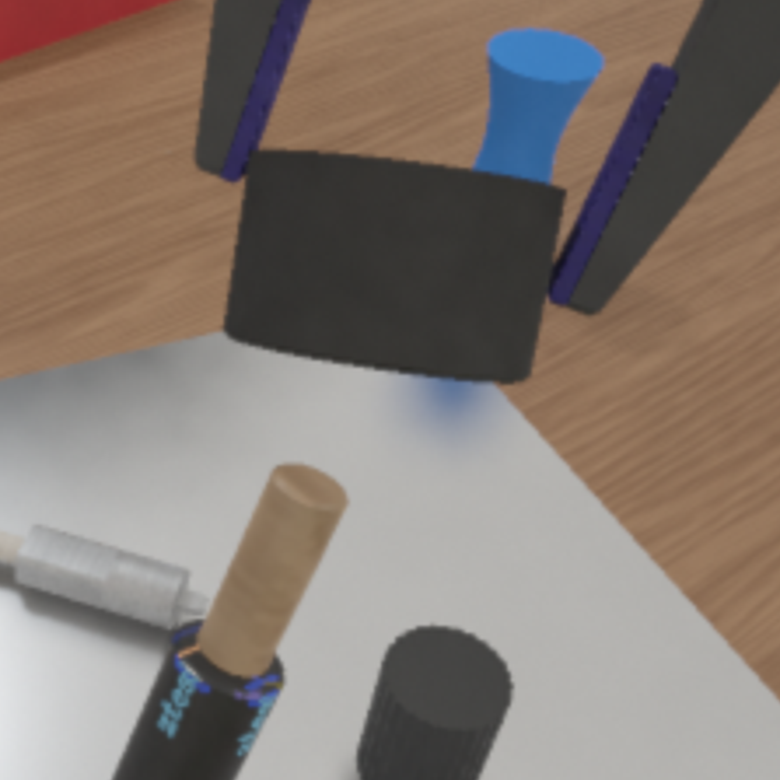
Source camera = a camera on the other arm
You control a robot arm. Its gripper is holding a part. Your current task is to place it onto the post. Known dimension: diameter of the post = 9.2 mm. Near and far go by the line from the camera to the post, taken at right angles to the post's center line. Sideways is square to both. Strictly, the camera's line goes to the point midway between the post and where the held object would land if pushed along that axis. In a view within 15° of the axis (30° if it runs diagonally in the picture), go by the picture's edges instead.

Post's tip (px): (312, 483)
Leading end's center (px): (372, 357)
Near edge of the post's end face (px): (305, 497)
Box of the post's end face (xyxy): [277, 462, 346, 504]
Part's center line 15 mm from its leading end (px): (394, 227)
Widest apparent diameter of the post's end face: 73 px
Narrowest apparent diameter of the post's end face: 31 px
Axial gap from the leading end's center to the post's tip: 11.3 mm
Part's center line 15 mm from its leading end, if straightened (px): (427, 240)
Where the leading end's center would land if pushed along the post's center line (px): (334, 438)
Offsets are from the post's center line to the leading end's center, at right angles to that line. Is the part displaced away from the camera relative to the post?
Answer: Yes
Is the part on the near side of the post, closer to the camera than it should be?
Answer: No
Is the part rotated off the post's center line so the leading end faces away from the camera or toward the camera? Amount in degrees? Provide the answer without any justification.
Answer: 15 degrees toward
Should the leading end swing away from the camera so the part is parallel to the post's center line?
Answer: Yes
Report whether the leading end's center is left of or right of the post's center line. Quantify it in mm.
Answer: 0.1 mm right
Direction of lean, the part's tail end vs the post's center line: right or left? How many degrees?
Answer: 15 degrees left
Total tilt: 21 degrees
